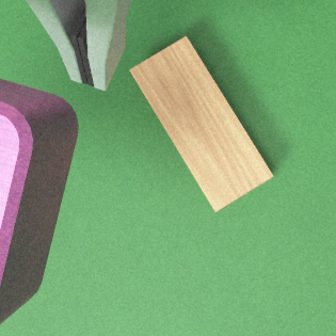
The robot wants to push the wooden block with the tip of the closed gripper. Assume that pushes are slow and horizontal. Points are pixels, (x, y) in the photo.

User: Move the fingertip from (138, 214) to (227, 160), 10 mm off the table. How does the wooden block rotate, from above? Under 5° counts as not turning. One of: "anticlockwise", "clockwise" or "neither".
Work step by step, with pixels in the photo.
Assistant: In the photo, it goes mostly right.
The center of mass is at (201, 124).
The push's line passes below the center of mass.
Pushing right, below the center of mass, turns it counterclockwise.
Answer: anticlockwise
